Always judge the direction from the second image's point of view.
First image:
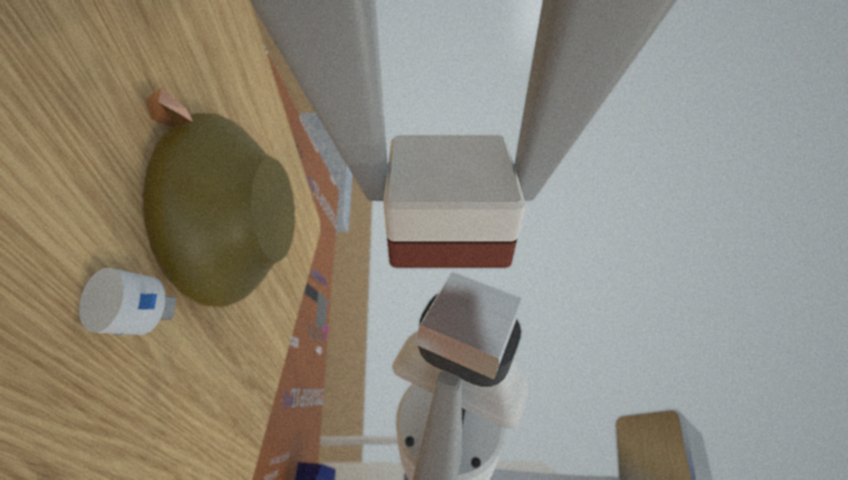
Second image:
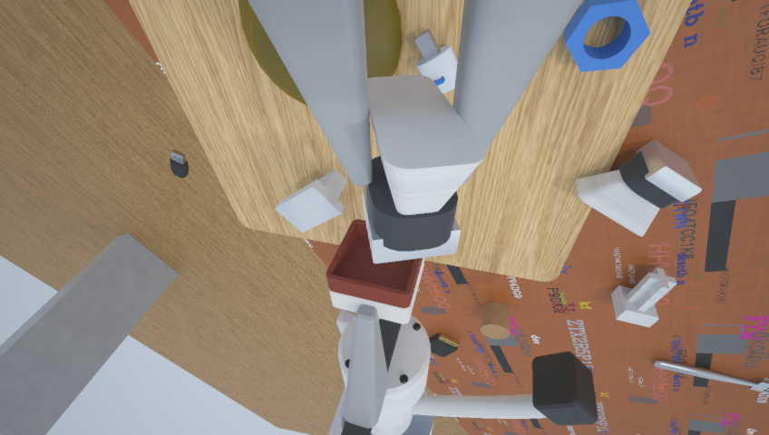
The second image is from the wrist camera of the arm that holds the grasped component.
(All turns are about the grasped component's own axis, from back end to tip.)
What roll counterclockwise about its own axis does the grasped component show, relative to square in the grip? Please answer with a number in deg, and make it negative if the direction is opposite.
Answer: 9

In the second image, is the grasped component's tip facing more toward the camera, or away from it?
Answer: away

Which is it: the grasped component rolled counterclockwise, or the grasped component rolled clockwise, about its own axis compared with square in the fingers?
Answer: counterclockwise
